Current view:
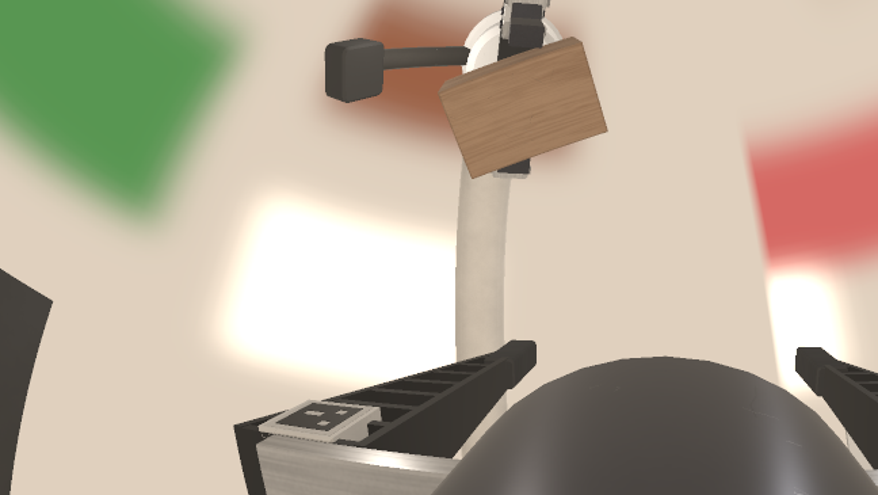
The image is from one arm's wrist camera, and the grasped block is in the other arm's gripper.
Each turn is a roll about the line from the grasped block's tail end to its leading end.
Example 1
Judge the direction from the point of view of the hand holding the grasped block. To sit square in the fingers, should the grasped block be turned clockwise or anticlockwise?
anticlockwise

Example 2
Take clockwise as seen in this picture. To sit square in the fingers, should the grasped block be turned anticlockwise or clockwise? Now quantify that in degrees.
23.8° clockwise
